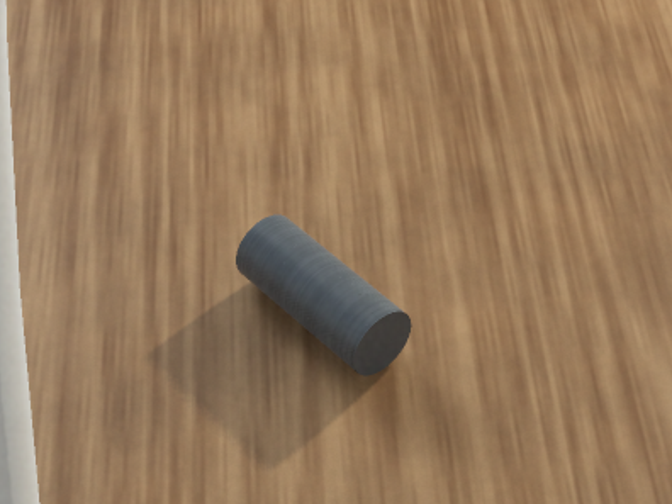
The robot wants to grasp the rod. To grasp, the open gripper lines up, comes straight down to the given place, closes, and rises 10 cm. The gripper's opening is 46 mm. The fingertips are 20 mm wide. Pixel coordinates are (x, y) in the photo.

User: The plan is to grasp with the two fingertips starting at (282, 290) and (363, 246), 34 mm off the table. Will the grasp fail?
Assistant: Yes
